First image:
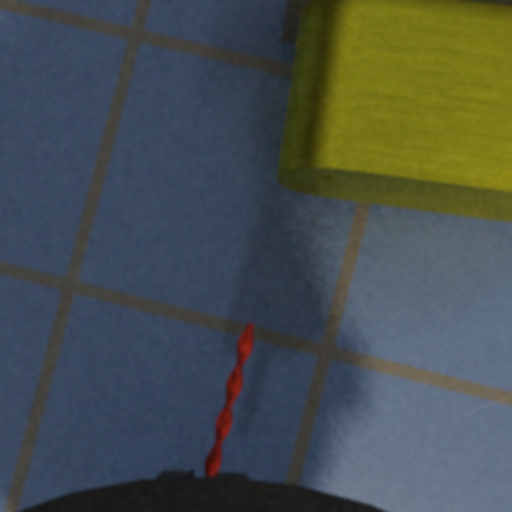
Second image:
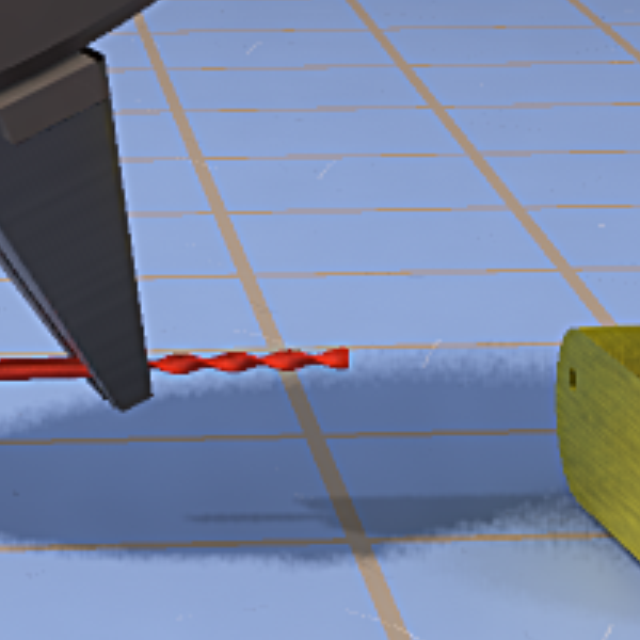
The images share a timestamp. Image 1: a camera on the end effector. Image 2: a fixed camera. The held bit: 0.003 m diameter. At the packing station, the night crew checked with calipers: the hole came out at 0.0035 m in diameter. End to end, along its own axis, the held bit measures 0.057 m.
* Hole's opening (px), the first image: (325, 177)
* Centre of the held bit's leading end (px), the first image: (251, 323)
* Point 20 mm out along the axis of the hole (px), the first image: (310, 281)
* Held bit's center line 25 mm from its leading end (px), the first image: (215, 451)
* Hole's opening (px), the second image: (572, 378)
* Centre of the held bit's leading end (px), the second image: (348, 358)
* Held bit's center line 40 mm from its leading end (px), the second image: (64, 367)
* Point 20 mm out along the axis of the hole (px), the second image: (433, 385)
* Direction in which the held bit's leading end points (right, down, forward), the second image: [1.00, -0.03, 0.04]
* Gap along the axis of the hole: 29.8 mm
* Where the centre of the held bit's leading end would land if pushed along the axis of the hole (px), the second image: (553, 349)
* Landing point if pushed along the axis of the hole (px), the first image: (273, 168)
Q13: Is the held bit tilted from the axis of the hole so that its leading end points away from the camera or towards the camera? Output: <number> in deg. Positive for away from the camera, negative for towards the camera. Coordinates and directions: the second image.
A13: -7
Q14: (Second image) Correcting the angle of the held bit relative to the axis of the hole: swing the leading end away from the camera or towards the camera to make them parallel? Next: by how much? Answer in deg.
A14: Away, 7°
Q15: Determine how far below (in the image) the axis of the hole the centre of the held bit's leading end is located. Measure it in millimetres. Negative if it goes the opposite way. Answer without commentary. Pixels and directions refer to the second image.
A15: -4.3
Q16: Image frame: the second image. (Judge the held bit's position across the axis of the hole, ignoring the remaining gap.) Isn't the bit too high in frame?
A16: Yes
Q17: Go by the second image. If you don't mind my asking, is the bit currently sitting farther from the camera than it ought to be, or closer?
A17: farther
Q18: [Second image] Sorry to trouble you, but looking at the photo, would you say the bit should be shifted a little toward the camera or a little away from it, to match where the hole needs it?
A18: toward
